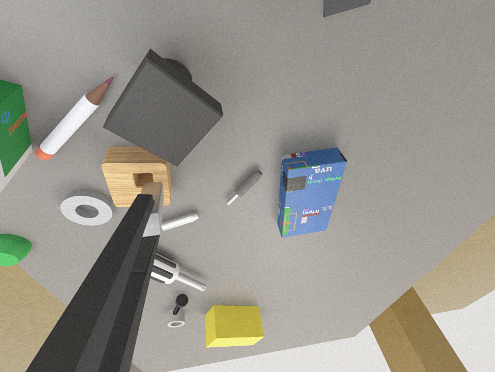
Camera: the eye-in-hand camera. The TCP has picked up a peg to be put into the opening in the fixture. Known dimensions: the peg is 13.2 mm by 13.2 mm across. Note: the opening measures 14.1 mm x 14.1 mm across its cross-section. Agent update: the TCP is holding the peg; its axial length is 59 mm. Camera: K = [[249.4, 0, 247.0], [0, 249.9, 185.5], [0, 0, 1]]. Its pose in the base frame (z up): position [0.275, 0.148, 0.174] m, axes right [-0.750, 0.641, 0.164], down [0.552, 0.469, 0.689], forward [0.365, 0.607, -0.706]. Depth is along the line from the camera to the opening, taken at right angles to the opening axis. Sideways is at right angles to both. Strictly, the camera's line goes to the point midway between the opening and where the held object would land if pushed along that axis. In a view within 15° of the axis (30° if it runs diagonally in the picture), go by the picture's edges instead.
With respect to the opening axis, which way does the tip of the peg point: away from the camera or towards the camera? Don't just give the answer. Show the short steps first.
If it were straight, the peg would be seen about 45° from end-on
It's seen about 19° from end-on
Its rear end leans 45 - 19 = 26° towards the camera, so its tip points away from the camera
Answer: Away
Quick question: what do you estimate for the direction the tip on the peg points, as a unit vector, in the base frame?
[0.37, 0.24, -0.90]
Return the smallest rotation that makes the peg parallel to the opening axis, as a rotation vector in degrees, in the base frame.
[-14, 22, 0]
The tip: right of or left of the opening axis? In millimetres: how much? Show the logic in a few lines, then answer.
Tip at (154, 190), opening at (143, 180)
Gap along the axis ≈ 11.4 mm
Pushed straight in, it lands at (155, 180)
Its miss has a component of 11.7 px right
Scale that way ≈ 1.36 px/mm
Offset = 11.7 / 1.36 = 8.6 mm
Answer: 8.6 mm right
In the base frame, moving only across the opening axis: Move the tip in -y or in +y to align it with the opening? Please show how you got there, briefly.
Move right ≈ -8.6 mm, along [-0.47, 0.88, 0.00]
Move away from the camera ≈ 2.3 mm, along [0.88, 0.47, 0.00]
y: -8.6 × 0.88 + 2.3 × 0.47 = -6.5 mm
Answer: -y
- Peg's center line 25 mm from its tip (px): (151, 202)
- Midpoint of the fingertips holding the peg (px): (151, 212)
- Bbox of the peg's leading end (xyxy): [143, 181, 164, 199]
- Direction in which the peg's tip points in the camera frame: [-0.27, -0.31, 0.91]
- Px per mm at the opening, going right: 1.4
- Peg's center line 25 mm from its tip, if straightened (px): (150, 216)
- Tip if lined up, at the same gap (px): (141, 190)
